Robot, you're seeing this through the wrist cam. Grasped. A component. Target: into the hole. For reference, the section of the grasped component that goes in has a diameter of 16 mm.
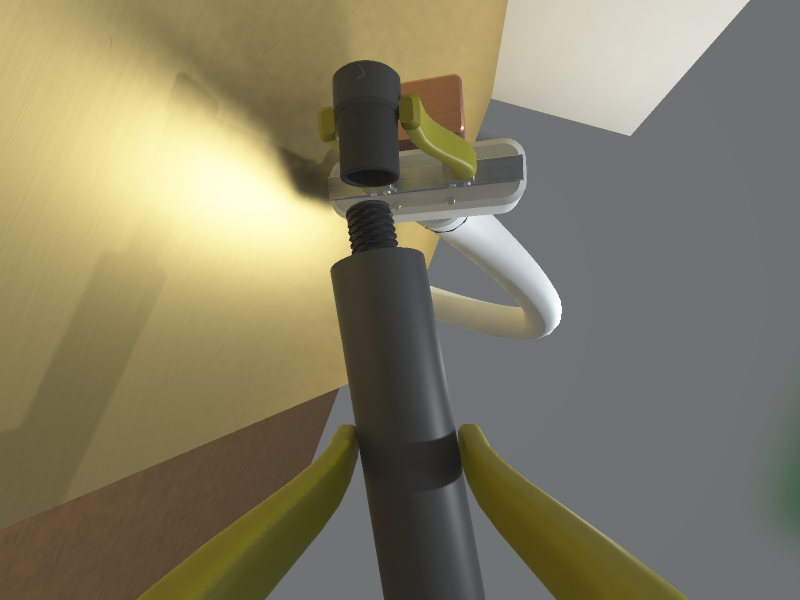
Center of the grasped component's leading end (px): [368, 210]
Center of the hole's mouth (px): [370, 178]
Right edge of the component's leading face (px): [389, 207]
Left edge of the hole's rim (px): [345, 179]
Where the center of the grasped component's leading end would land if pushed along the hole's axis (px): [367, 180]
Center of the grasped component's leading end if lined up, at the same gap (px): [371, 209]
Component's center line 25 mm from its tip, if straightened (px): [371, 284]
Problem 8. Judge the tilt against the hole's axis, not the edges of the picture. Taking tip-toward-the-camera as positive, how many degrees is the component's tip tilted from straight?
-11 degrees
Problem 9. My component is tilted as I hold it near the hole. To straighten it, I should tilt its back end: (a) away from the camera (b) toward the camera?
a
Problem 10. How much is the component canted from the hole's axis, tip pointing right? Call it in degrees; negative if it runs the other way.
-7
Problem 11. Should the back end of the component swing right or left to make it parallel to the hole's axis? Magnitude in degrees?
Left, 7 deg
